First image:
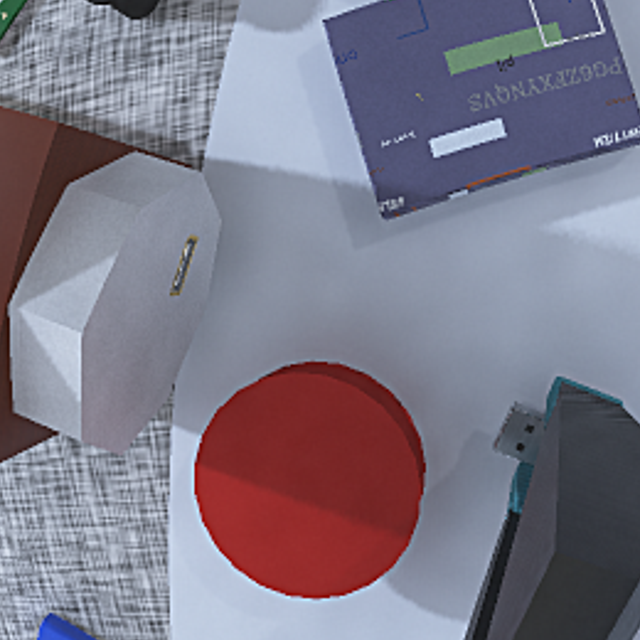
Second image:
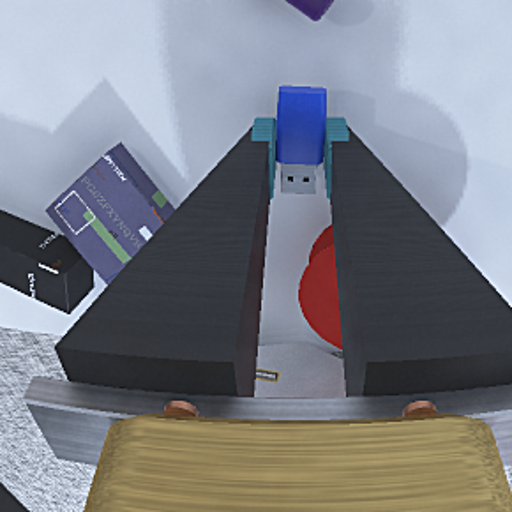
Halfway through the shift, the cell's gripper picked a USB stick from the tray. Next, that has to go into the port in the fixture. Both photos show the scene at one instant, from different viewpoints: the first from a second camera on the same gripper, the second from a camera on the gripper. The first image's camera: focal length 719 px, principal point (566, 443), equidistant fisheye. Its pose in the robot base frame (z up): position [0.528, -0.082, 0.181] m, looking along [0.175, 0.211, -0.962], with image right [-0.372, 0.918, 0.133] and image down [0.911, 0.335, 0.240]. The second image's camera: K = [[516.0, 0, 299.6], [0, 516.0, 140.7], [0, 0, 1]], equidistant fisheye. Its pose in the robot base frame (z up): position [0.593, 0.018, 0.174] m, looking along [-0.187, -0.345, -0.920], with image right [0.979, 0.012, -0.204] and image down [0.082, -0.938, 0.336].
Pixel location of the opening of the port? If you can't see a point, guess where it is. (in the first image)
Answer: (184, 265)
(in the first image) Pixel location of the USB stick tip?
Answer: (503, 425)
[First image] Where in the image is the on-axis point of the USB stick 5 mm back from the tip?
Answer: (522, 433)
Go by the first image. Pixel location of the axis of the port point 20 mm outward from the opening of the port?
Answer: (261, 293)
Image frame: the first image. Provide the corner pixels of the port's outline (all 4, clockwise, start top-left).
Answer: (188, 239), (196, 239), (179, 291), (171, 292)
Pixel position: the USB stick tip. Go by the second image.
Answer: (297, 191)
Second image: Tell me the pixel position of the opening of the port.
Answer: (263, 374)
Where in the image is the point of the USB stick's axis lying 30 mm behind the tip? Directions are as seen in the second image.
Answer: (301, 109)
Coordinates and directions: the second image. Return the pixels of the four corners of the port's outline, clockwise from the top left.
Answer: (250, 368), (278, 373), (276, 381), (247, 376)
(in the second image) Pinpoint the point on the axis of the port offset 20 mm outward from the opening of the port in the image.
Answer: (261, 340)
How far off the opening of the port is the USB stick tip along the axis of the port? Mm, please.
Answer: 82 mm
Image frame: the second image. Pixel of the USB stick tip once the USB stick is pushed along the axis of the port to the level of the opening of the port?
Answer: (295, 360)
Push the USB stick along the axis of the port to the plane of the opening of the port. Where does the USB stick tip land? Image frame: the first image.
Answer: (188, 310)
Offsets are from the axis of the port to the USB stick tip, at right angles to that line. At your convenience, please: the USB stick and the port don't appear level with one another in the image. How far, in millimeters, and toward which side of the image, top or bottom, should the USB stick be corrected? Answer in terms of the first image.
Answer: Toward the top, 9 mm
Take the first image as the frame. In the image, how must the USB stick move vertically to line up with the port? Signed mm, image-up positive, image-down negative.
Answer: +9 mm
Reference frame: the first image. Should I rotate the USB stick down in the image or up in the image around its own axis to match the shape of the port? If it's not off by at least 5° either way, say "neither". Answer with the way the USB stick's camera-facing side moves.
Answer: Up
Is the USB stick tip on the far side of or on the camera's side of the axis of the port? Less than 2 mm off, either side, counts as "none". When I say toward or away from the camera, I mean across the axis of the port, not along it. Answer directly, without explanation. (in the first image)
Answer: Far side
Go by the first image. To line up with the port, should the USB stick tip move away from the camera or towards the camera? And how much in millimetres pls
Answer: Towards, 13 mm
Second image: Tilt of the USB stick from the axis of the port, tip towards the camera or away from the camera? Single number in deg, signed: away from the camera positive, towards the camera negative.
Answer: 0.6
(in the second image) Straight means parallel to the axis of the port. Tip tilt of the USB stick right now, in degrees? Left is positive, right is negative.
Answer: +2.0°
